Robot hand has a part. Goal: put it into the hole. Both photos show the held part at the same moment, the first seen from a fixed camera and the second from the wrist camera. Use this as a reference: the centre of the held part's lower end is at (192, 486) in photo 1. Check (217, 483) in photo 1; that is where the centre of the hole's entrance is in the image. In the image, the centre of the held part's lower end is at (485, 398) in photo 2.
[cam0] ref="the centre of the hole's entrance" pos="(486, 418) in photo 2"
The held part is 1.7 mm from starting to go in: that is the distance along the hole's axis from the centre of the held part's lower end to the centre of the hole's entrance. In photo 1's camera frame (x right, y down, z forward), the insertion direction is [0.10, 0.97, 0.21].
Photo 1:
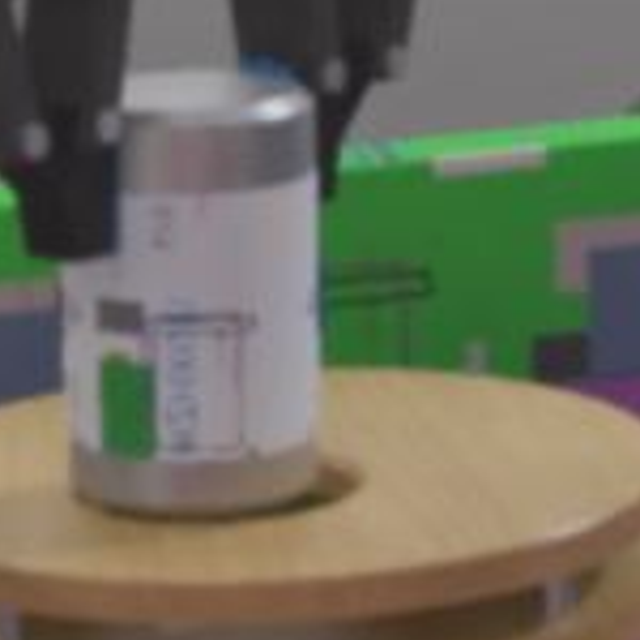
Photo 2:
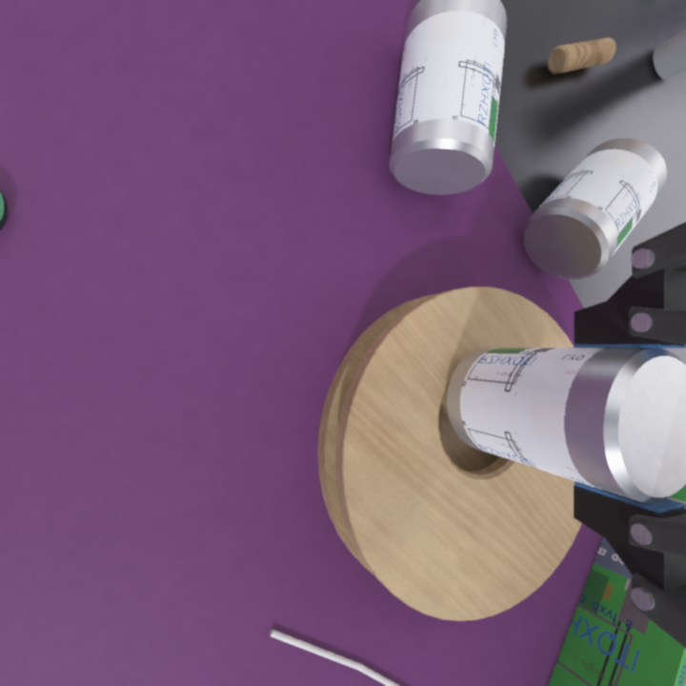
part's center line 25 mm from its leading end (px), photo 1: (189, 326)
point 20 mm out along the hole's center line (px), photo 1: (210, 357)
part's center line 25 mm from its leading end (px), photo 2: (540, 406)
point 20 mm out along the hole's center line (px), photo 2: (530, 426)
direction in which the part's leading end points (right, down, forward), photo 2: [-0.39, 0.01, 0.92]
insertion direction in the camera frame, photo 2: [-0.42, 0.04, 0.91]
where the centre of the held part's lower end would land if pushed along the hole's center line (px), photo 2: (481, 397)
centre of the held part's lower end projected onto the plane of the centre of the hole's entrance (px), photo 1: (193, 497)

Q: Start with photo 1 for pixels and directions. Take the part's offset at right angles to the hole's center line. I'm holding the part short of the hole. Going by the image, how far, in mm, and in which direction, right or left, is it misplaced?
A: 4 mm, left

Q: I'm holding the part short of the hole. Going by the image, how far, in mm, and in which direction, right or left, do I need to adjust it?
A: 4 mm, right

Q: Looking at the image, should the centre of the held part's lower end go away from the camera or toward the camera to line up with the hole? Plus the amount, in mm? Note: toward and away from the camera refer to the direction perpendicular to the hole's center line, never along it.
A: away, 7 mm

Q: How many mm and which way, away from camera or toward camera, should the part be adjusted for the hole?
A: 7 mm away from the camera.

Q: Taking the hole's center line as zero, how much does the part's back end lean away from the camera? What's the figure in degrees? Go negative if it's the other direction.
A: 0
